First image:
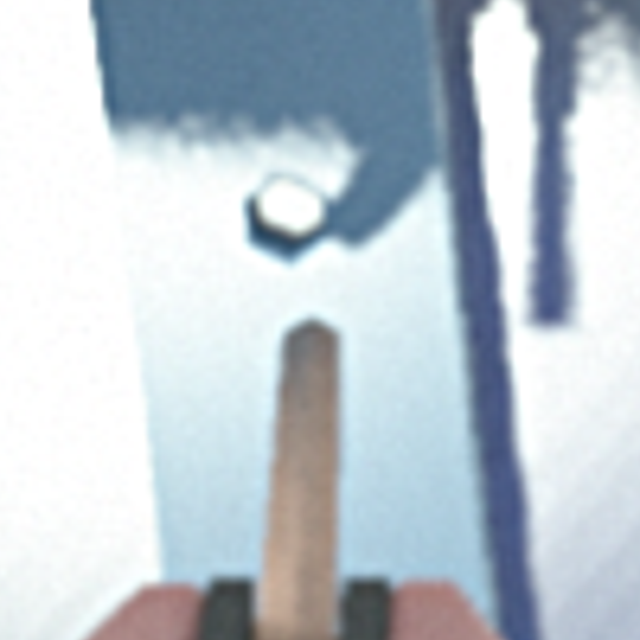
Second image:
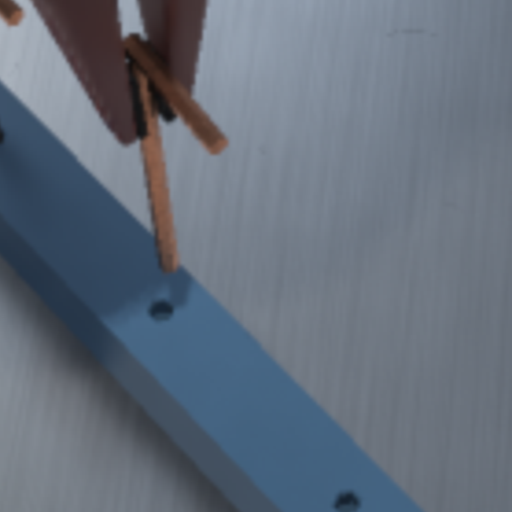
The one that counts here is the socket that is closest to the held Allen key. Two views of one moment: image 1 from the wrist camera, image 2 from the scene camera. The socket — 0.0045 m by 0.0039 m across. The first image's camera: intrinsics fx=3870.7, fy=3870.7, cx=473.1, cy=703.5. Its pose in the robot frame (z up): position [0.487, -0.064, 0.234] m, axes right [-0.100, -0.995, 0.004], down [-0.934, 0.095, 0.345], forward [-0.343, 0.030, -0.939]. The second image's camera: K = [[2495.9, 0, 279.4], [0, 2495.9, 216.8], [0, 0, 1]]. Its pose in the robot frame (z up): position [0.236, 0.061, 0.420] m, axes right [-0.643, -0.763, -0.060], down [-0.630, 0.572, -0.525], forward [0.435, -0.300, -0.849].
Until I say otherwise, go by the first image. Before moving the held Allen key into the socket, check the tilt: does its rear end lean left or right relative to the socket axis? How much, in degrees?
1° right
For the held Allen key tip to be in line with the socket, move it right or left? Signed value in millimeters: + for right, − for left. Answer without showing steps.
-2.1
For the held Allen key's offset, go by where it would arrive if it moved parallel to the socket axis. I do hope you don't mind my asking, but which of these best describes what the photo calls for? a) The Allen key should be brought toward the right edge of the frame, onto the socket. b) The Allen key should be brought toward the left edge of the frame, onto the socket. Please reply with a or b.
b
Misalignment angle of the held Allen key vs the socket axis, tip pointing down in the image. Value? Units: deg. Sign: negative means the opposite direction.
0
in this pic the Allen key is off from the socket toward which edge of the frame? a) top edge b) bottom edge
b
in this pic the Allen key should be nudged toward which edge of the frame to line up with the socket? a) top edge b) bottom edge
a
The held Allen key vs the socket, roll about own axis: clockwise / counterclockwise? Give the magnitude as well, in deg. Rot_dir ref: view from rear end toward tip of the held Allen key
5° clockwise
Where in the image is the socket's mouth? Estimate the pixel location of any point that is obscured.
x=285, y=220
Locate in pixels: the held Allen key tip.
x=312, y=347
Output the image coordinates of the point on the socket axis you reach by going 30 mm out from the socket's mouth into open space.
x=259, y=361
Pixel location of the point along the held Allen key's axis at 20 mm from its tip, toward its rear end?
x=306, y=458
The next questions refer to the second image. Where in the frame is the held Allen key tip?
x=169, y=266
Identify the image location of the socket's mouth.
x=161, y=310
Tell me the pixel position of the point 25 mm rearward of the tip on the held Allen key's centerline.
x=157, y=189
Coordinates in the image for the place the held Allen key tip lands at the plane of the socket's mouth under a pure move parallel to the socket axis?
x=178, y=314
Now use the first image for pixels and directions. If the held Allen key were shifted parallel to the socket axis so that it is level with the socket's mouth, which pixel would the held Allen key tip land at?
x=323, y=266
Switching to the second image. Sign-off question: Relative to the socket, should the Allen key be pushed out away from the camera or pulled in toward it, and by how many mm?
Out away from the camera, 1.6 mm
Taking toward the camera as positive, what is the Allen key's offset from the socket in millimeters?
1.6 mm
